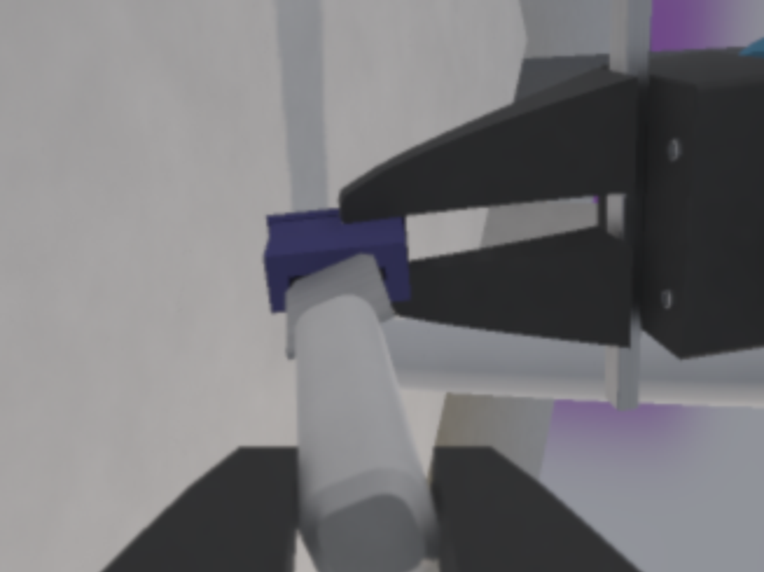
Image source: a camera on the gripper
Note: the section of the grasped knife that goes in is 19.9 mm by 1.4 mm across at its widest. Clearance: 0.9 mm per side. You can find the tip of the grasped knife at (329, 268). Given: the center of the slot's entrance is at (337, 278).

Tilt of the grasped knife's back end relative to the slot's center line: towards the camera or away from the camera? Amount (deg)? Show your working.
If it were straight, the grasped knife would be seen about 16° from end-on
It's seen about 13° from end-on
Its back end leans 16 - 13 = 3° towards the camera, so its tip points away from the camera
So: towards, 3°
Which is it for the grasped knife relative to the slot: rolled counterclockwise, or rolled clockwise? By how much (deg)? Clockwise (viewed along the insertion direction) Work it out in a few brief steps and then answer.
Across its tip, its midline runs from (297, 282) to (361, 255)
Matched to the slot, that would run from (294, 272) to (364, 264)
So it's rolled about 16° counterclockwise
So: counterclockwise, 16°
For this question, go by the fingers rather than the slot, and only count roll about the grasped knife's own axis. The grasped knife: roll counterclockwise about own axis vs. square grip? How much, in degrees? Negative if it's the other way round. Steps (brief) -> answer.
Across its tip, its midline runs from (297, 282) to (361, 255)
Square in the fingers, that would run from (294, 269) to (364, 268)
So it's rolled about 22° counterclockwise
So: 22
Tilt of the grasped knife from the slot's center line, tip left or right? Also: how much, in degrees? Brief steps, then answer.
Tip at (329, 268)
50 mm back along its center line: (339, 334)
If it were straight, that would be at (324, 347)
The difference has a component of 14.3 px right
At about 5.74 px/mm, that's 14.3 / 5.74 = 2.5 mm
Its back end leans asin(2.5 / 50) = 3° that way, so its tip points left
So: left, 3°
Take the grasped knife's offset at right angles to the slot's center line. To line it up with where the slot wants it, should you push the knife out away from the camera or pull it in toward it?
Push out
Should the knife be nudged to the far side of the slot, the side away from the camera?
Yes
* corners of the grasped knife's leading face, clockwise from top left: (296, 280), (361, 253), (362, 256), (298, 283)
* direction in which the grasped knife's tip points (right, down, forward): [-0.05, -0.42, 0.90]
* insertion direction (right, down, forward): [0.00, -0.47, 0.88]
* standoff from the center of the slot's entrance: 0.7 mm
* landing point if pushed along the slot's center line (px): (329, 267)
